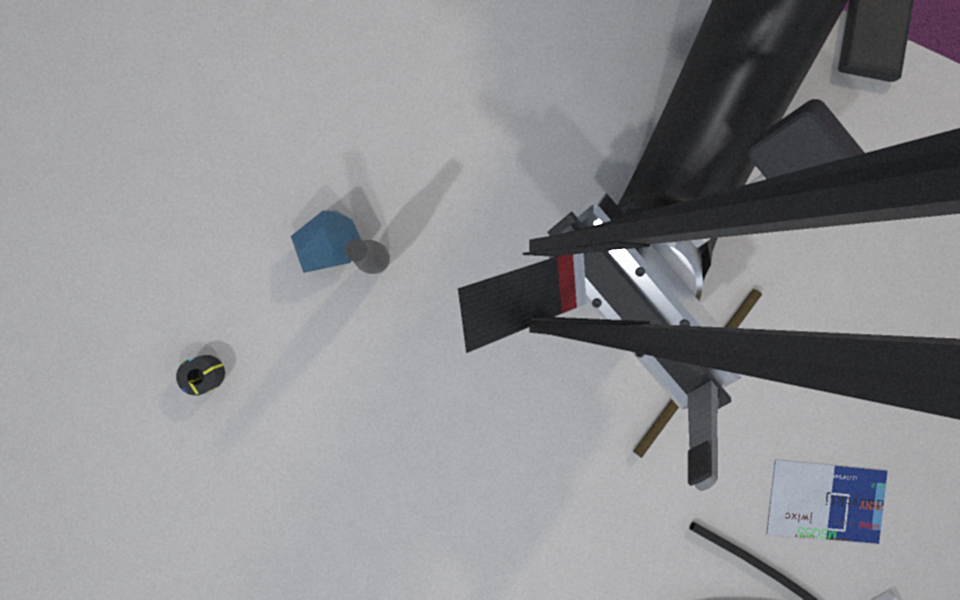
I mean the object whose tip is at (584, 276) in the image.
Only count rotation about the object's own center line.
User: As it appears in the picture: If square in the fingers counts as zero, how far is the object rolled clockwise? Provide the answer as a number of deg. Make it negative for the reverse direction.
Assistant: 8

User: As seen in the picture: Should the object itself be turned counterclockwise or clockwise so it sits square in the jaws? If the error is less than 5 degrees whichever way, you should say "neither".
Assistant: counterclockwise
